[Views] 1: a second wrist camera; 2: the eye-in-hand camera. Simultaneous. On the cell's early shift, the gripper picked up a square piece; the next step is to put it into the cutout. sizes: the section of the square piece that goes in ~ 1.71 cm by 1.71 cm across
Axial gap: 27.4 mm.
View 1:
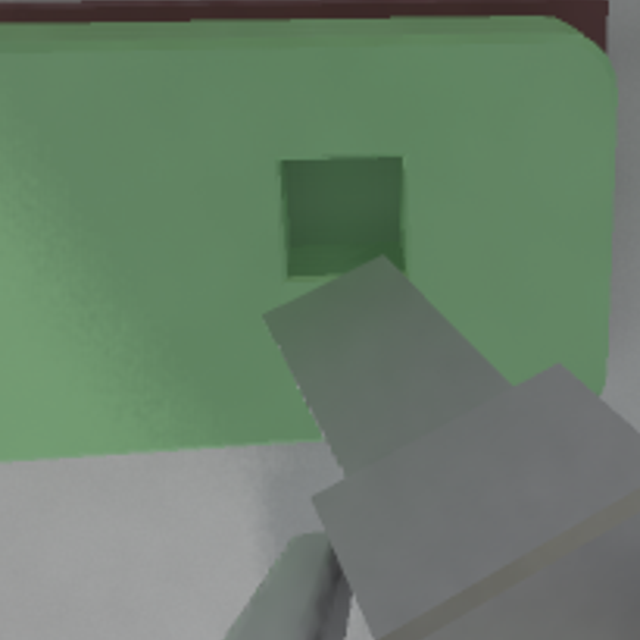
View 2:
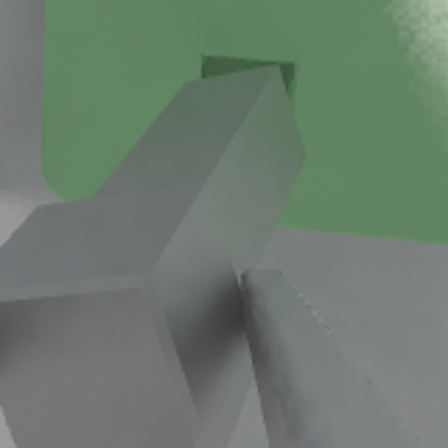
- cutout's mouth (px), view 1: [344, 218]
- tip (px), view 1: [349, 340]
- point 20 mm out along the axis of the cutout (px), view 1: [346, 264]
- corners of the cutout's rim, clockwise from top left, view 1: [279, 162], [403, 157], [406, 273], [286, 278]
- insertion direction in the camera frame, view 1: [-0.14, -0.33, 0.93]
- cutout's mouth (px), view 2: [245, 103]
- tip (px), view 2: [245, 118]
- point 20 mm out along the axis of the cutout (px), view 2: [243, 143]
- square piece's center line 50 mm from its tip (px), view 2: [152, 270]
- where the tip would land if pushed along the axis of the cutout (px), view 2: [247, 67]
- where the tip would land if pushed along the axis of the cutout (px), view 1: [346, 267]
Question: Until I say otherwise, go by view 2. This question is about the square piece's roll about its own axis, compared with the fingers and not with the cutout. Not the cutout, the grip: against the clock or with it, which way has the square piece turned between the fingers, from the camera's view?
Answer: against
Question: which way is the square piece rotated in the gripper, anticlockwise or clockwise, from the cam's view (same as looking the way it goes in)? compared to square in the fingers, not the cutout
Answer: anticlockwise
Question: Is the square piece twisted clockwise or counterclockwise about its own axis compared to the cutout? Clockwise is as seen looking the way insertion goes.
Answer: counterclockwise
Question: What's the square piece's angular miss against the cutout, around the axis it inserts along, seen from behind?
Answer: 21 degrees counterclockwise
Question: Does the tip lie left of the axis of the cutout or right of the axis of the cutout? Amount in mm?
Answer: right, 0.2 mm
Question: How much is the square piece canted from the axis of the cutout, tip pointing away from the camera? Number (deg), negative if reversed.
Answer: -3
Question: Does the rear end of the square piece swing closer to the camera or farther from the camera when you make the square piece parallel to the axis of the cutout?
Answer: closer
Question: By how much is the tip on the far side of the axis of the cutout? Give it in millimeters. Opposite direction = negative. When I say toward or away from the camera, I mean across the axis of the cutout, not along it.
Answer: -7.7
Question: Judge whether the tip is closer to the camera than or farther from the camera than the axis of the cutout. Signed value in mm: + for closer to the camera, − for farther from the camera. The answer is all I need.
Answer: 7.7
